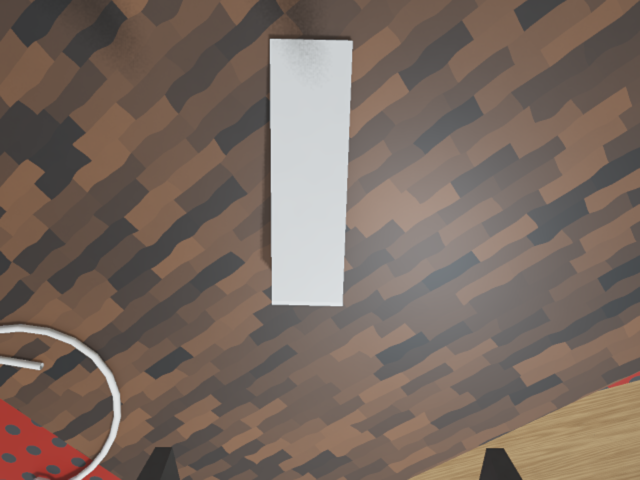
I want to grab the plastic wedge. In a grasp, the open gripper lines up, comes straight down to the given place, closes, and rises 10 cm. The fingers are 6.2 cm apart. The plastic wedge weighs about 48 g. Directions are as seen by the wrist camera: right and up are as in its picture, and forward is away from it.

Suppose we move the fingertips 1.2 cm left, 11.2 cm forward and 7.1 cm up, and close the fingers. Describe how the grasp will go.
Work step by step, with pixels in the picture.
Open fingertips: [231, 190] and [365, 189]
Their height above the table: 0.6 cm
Way in: clear.
The fingers overlap it by 1.1 cm from their tips.
Width at the pads: 3.3 cm
Once gripped, the pads press on it head-on.
Weight: about 48 g
Center of mass: [309, 210], 0.9 cm horizontally from the middle of where it's gripped
The pads can hold that.
Answer: It's held firmly, and lifts cleanly.
